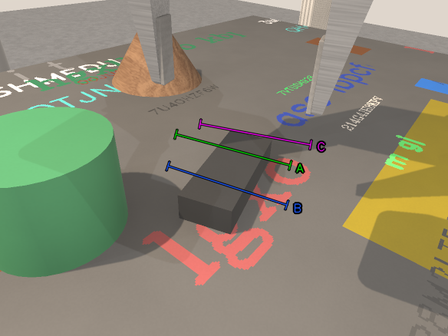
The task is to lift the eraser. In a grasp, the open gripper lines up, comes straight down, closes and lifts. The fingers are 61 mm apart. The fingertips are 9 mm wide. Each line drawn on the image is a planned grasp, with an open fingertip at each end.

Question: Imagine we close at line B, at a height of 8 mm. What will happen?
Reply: It's held firmly, and lifts cleanly.
